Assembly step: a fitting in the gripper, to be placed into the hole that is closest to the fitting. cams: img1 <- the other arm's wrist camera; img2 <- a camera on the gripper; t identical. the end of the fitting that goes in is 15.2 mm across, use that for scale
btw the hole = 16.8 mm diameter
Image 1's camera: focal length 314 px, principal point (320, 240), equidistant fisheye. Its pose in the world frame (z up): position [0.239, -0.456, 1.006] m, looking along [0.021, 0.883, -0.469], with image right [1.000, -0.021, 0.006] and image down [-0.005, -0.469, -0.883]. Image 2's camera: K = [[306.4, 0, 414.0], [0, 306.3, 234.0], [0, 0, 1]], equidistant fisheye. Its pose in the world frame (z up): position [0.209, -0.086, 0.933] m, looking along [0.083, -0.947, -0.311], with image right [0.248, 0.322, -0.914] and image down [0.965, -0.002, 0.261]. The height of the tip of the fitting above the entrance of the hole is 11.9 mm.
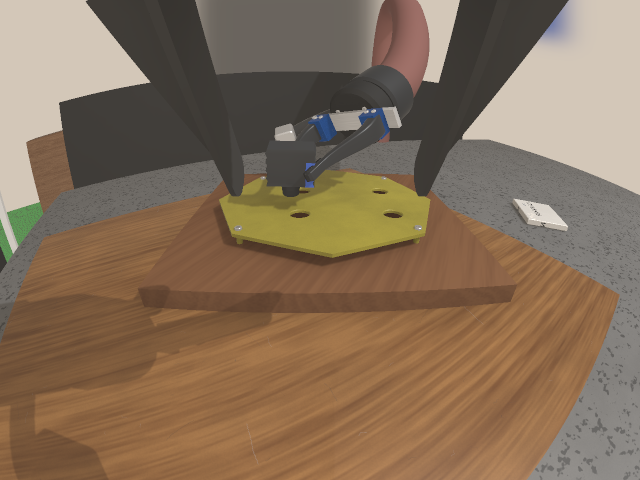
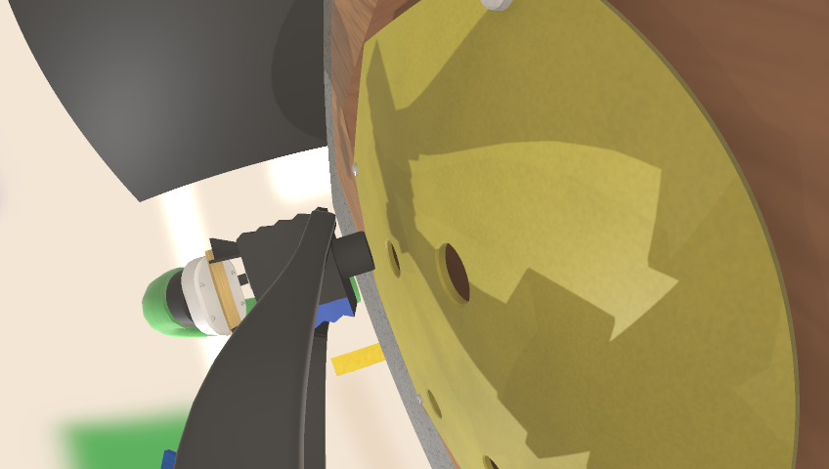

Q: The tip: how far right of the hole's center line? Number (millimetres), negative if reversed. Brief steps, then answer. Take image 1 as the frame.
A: Tip at (290, 192), hole at (299, 213)
Gap along the axis ≈ 11.9 mm
Pushed straight in, it lands at (291, 205)
Its miss has a component of 8.1 px left
Scale that way ≈ 1.16 px/mm
Offset = 8.1 / 1.16 = 7.0 mm
So: -7.0
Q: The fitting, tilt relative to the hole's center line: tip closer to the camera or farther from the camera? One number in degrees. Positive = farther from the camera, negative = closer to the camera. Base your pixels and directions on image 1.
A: 12
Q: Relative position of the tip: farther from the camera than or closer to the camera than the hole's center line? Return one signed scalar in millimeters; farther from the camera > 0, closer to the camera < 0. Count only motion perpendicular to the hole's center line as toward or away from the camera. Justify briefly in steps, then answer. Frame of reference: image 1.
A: Image 1: tip at (290, 192), hole at (299, 213)
Image 2: tip at (369, 249), hole at (392, 258)
Let g be the gap along the axis, d the offset away from image 1's camera, and s the offset to the right in image 1
s ≈ -7.0 mm
In image 1 it looks 18.3 mm out along the axis: 0.92 g + 0.39 d + 0.01 s = 18.3
In image 2 it looks 7.3 mm out along the axis: 0.97 g - 0.22 d + 0.02 s = 7.3
Solving: g = 12.0 mm, d = 18.9 mm
So: 18.9
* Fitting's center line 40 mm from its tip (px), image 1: (291, 150)
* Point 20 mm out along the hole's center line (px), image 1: (299, 190)
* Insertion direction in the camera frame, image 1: [-0.01, 0.88, 0.47]
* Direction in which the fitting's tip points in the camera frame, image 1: [-0.05, 0.76, 0.64]
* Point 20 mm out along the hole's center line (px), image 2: (348, 271)
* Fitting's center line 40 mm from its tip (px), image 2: (271, 280)
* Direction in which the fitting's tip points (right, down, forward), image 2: [0.95, -0.29, 0.10]
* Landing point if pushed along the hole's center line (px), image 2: (399, 241)
